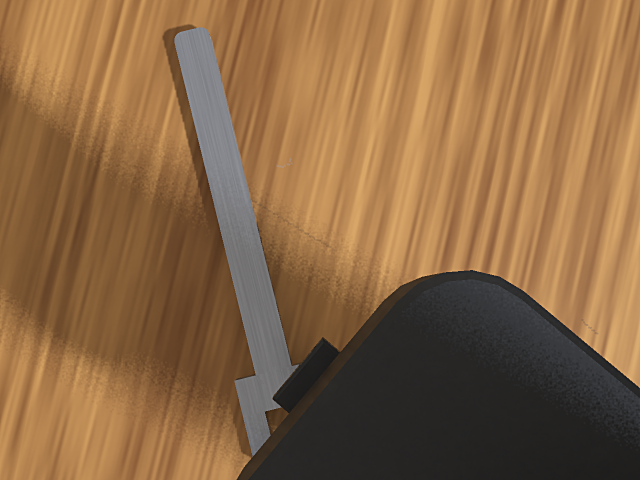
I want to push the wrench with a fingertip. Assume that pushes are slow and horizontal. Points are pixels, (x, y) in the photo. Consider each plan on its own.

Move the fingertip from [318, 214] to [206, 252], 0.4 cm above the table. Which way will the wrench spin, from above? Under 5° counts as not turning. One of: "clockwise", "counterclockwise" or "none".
counterclockwise

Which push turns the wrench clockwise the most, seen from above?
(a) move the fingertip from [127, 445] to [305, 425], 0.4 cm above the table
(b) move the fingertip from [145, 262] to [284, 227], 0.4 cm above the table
(b)

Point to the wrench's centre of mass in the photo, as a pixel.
[247, 258]

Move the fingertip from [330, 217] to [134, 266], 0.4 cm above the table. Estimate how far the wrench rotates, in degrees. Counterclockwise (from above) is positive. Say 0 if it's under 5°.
37

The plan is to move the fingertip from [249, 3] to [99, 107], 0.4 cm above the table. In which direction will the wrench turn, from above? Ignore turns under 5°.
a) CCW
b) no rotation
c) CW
a

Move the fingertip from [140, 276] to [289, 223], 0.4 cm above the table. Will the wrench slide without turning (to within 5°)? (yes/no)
no
